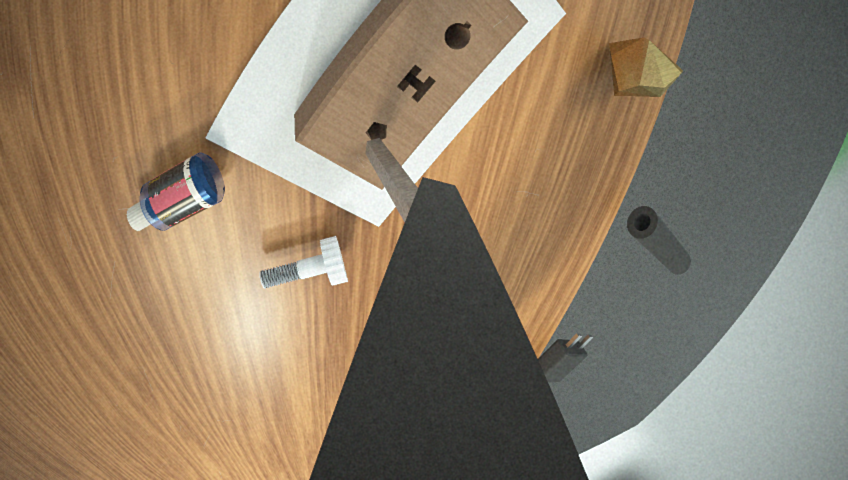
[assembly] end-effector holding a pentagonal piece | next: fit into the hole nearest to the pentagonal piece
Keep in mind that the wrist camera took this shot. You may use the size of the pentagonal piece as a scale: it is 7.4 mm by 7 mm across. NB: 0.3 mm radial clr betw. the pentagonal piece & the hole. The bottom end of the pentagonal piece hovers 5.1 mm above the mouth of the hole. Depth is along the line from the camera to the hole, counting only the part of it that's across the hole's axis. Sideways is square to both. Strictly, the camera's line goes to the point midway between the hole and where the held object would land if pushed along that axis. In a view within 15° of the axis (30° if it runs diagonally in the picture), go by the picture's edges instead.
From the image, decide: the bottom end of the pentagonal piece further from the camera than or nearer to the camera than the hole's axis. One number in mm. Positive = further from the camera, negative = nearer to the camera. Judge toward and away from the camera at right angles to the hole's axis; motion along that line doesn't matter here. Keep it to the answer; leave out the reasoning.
2.7
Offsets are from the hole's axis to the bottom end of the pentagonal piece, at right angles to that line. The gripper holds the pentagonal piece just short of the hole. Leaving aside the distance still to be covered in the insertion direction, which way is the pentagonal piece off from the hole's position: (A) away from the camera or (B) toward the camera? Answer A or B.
A
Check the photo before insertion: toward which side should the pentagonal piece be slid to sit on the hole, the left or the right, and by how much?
The right, 3.3 mm
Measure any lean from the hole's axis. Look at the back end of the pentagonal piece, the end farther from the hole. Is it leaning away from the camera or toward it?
Toward it
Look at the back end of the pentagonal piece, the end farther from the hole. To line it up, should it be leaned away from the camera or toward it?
Away
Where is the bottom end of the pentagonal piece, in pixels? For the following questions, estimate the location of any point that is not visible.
(374,147)
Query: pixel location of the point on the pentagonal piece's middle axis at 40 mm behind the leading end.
(405,192)
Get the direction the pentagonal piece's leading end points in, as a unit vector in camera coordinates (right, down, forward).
[-0.31, -0.50, 0.81]
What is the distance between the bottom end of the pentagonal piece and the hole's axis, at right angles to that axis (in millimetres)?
4.2 mm
